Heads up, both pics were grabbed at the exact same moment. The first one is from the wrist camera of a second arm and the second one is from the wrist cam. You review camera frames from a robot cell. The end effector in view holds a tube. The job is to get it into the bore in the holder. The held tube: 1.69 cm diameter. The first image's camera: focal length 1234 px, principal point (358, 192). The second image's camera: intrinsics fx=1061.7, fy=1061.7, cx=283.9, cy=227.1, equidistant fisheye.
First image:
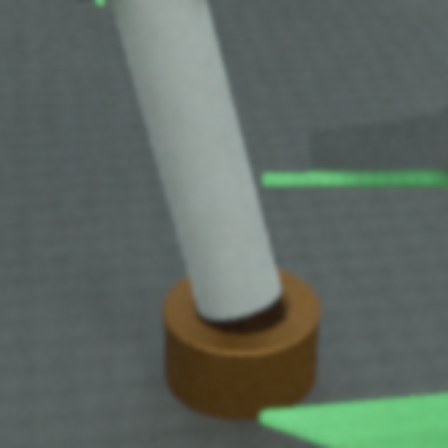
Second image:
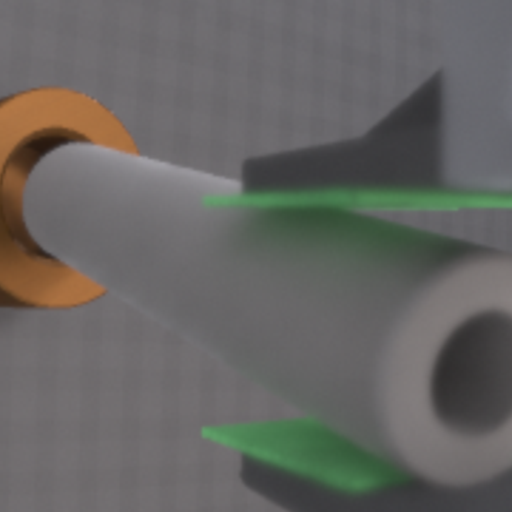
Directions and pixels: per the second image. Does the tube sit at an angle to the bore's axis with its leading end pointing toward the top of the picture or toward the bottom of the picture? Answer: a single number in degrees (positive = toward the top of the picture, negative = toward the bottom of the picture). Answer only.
9

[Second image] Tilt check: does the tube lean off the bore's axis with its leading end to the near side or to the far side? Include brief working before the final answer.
Leading end at (79, 202)
50 mm back along its center line: (228, 266)
If it were straight, that would be at (330, 169)
The difference has a component of 96.7 px to the near side
At about 7.16 px/mm, that's 96.7 / 7.16 = 13.5 mm
Its back end leans asin(13.5 / 50) = 16° that way, so its leading end points to the far side
Answer: Far side

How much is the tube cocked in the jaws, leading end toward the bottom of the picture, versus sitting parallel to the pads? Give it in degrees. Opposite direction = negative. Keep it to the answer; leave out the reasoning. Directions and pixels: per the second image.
-8
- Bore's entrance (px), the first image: (242, 305)
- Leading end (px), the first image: (239, 298)
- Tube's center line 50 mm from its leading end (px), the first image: (175, 60)
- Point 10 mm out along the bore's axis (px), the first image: (242, 264)
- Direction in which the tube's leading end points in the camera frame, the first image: [0.21, 0.92, 0.33]
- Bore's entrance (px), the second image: (60, 196)
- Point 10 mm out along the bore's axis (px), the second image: (97, 191)
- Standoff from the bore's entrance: 2.8 mm
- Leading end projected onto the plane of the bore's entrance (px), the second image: (69, 203)
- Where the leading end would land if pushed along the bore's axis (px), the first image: (239, 310)
